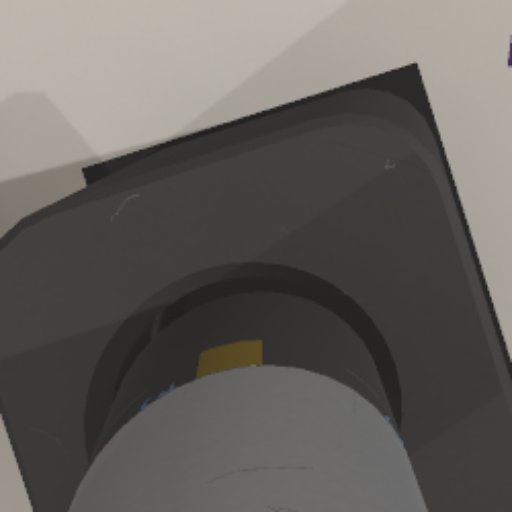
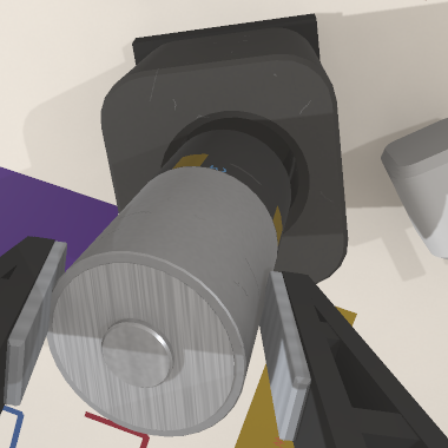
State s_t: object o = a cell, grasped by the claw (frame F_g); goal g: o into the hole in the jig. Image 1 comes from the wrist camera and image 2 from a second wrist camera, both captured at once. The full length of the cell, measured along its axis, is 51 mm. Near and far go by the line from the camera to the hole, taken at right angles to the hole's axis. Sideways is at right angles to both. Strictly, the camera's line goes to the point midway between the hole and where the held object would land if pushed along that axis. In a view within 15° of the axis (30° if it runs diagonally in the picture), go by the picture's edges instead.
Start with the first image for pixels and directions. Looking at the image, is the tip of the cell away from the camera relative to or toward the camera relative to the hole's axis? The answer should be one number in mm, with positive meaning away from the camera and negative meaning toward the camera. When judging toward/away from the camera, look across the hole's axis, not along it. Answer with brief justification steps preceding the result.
The first image: leading end at [251, 423], hole at [246, 417]
The second image: leading end at [227, 189], hole at [233, 182]
Let g be the gap along the axis, d the offset away from the first image's camera, and s the offset to the right in the first image
s ≈ 0.7 mm
In the first image it looks 0.4 mm out along the axis: 0.41 g + 0.91 d - 0.01 s = 0.4
In the second image it looks 1.5 mm out along the axis: 0.4 g - 0.83 d - 0.38 s = 1.5
Solving: g = 2.8 mm, d = -0.8 mm
So: -0.8
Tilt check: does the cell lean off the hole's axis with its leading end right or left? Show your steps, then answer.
Leading end at [251, 423]
10 mm back along its center line: [250, 470]
If it were straight, that would be at [232, 474]
The difference has a component of 15.6 px right
At about 11.5 px/mm, that's 15.6 / 11.5 = 1.4 mm
Its rear end leans asin(1.4 / 10) = 8° that way, so its leading end points left
So: Left
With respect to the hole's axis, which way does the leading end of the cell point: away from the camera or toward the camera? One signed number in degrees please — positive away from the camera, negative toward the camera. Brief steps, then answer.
If it were straight, the cell would be seen about 25° from end-on
It's seen about 22° from end-on
Its rear end leans 25 - 22 = 3° toward the camera, so its leading end points away from the camera
So: 3
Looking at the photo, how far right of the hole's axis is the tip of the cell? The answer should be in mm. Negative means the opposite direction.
0.7
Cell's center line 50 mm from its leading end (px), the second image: [139, 349]
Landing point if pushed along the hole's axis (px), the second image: [228, 183]
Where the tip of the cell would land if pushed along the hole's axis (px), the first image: [256, 411]
